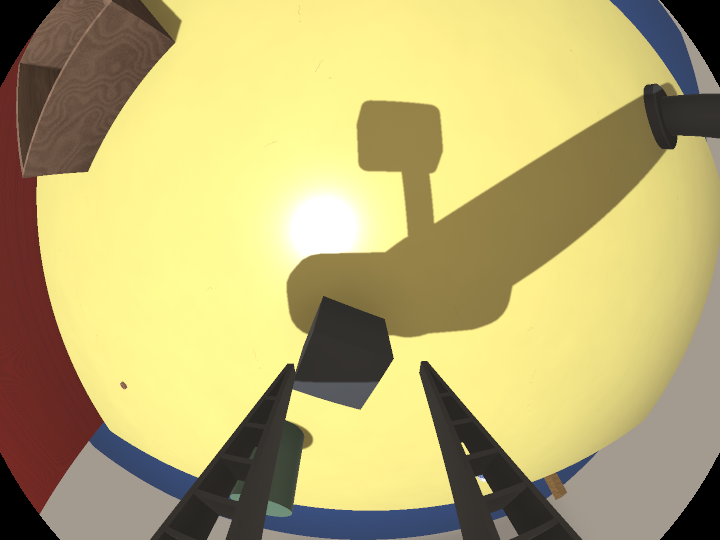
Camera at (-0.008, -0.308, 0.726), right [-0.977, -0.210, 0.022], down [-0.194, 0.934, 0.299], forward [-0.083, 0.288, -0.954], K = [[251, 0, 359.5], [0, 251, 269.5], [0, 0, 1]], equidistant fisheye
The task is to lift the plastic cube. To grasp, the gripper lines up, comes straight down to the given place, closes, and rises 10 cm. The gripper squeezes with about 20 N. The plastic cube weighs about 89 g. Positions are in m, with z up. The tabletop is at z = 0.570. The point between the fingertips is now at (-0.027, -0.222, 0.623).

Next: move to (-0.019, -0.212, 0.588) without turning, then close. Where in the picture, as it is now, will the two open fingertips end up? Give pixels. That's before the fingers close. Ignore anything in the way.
(292, 345) and (392, 344)

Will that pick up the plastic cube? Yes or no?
Yes

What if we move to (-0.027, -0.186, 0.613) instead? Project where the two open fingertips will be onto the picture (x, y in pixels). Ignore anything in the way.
(294, 399) and (398, 399)

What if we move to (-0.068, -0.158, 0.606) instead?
(348, 426) and (436, 419)

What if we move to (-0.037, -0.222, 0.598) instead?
(318, 347) and (425, 343)
